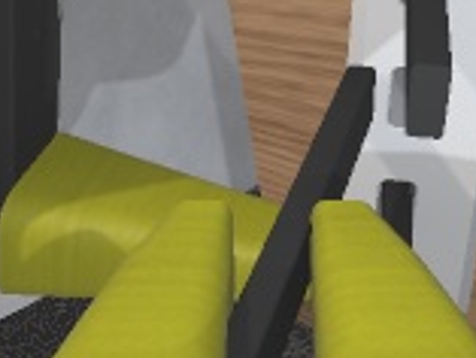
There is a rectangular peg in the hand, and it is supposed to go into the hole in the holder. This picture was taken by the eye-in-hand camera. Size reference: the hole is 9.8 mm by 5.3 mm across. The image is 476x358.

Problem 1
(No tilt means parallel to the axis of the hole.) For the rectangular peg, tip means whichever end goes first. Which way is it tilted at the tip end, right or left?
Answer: right
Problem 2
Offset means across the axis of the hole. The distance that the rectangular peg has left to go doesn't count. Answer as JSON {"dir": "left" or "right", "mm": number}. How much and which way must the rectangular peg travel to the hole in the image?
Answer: {"dir": "right", "mm": 6.9}
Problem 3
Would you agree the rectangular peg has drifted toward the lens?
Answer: Yes
